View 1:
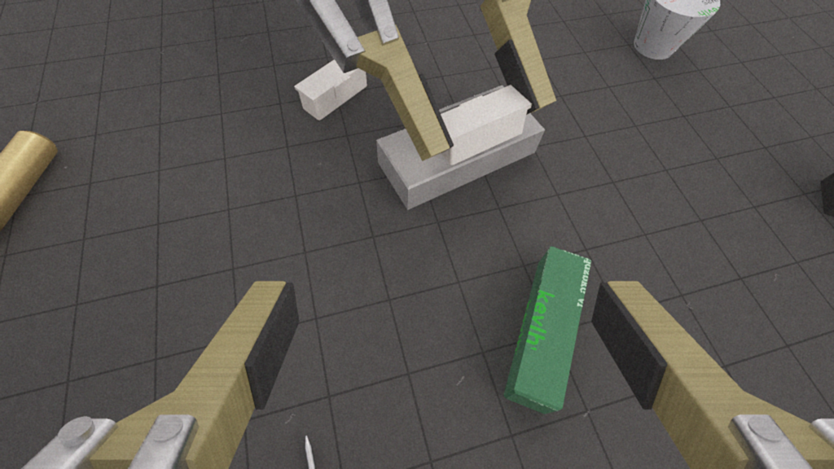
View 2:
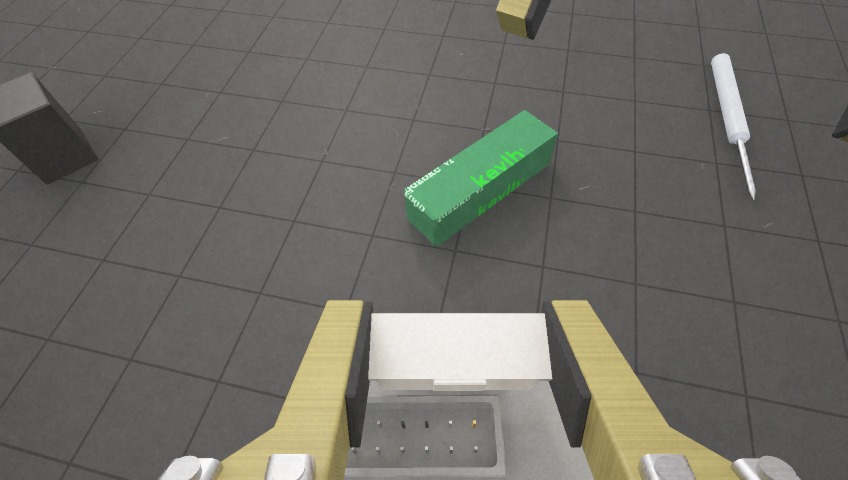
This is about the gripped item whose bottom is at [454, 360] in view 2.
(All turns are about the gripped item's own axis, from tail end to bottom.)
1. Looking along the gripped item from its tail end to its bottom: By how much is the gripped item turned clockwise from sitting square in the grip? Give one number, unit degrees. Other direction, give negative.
0
